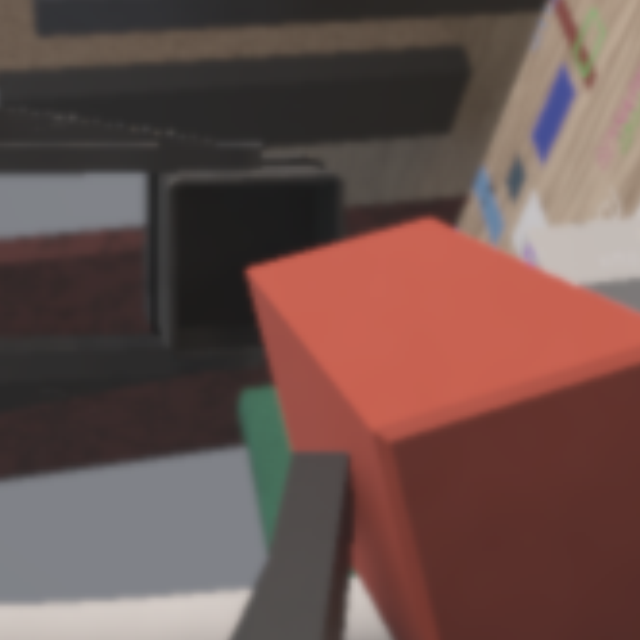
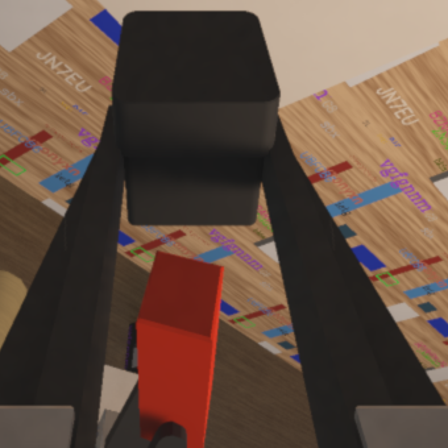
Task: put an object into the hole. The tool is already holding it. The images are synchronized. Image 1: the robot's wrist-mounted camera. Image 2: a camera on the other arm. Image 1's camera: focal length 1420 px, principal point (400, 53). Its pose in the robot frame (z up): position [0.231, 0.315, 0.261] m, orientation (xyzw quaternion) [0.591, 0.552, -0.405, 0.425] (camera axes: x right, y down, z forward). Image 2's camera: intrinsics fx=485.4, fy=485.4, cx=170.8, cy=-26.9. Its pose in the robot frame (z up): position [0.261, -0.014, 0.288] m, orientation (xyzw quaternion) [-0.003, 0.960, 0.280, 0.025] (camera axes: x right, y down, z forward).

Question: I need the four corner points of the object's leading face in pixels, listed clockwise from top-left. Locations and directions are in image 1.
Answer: (254, 273), (422, 226), (463, 392), (297, 443)

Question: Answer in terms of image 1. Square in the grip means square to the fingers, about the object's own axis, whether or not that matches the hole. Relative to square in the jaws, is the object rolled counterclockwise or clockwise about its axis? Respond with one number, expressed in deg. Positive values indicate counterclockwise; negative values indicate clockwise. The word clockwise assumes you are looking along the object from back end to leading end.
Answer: 14

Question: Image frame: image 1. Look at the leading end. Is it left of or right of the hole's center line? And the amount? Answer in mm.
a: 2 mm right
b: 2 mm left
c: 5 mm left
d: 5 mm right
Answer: d

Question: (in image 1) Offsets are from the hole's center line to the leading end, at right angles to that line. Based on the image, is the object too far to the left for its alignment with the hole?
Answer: No

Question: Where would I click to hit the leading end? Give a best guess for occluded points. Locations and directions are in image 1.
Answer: (360, 334)

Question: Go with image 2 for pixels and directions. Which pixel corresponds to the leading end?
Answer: (182, 291)

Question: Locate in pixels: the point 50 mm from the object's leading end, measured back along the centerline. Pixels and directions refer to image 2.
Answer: (179, 374)

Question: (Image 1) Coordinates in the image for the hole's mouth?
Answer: (257, 265)

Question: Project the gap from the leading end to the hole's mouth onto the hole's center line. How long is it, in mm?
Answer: 59 mm

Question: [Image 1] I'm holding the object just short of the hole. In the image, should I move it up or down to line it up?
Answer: up

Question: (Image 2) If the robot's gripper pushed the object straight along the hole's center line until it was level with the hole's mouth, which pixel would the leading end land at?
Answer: (185, 157)

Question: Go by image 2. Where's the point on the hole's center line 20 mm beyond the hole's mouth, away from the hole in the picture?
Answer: (188, 225)

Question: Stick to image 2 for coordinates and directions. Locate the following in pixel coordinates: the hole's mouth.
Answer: (190, 172)

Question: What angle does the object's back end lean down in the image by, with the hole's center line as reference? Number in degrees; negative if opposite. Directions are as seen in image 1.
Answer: 1

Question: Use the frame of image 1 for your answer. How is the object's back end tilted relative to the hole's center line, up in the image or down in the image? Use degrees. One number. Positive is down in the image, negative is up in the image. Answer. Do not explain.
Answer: 1

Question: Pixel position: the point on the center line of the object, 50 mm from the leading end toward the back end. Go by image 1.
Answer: (470, 442)

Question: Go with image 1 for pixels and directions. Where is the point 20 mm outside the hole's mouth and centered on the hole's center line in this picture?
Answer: (275, 282)

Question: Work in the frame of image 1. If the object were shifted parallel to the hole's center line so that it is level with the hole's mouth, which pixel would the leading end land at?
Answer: (287, 271)

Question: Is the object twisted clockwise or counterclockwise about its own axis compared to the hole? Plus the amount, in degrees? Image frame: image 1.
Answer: Counterclockwise, 14°

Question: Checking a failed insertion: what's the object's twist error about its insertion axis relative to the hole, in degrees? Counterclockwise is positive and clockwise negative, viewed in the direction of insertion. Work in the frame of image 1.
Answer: 14°

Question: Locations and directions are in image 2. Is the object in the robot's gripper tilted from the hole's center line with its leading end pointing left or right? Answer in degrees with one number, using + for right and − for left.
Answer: 1
